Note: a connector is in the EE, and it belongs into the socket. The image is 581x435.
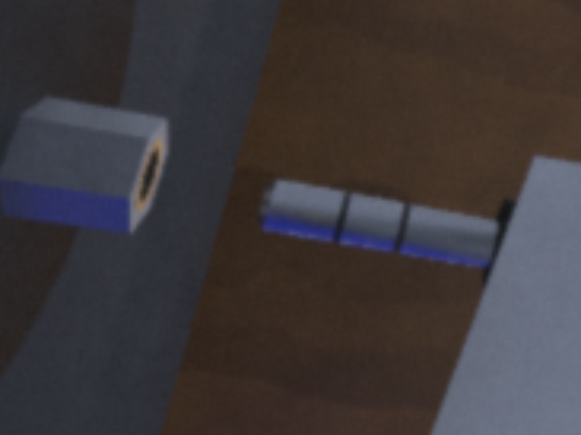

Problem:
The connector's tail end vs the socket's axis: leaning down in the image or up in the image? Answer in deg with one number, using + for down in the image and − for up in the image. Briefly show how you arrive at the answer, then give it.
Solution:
Leading end at (262, 203)
30 mm back along its center line: (496, 245)
If it were straight, that would be at (498, 240)
The difference has a component of 4.8 px down in the image
At about 7.49 px/mm, that's 4.8 / 7.49 = 0.6 mm
Its tail end leans asin(0.6 / 30) = 1° that way, so its leading end points up in the image
Answer: 1
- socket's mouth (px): (149, 174)
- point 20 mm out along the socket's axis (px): (324, 203)
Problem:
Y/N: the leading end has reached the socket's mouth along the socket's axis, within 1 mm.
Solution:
no
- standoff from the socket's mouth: 12.9 mm
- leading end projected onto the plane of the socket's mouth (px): (147, 185)
